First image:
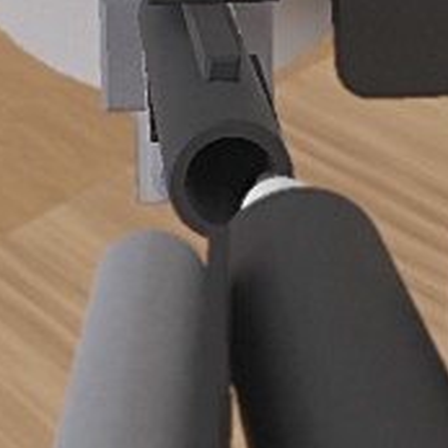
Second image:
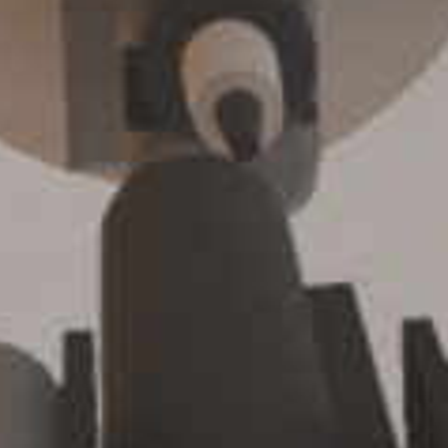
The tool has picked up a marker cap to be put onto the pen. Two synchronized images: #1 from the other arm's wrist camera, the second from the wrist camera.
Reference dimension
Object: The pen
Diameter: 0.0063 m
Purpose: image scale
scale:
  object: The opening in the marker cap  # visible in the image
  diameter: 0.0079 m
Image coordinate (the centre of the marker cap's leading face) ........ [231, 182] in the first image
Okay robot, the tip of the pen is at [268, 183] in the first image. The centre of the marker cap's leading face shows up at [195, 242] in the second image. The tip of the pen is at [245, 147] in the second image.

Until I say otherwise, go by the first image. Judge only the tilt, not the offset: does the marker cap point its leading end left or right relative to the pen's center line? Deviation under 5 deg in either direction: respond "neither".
neither
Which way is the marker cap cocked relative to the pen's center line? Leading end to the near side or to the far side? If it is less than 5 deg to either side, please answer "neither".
neither
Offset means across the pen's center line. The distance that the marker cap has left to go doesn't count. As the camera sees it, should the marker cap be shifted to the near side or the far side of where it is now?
the near side
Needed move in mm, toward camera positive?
2.8 mm
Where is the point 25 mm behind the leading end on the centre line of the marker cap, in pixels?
[206, 96]
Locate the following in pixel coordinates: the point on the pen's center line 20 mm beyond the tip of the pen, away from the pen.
[242, 107]
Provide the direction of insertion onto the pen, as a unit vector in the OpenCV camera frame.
[0.10, 0.14, -0.99]
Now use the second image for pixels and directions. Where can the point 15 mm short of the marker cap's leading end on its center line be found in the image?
[208, 348]
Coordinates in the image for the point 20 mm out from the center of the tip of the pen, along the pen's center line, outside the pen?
[269, 268]
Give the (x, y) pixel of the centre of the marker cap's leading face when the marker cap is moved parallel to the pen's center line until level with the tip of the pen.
[187, 180]
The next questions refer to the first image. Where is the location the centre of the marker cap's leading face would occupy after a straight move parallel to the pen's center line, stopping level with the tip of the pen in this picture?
[244, 228]
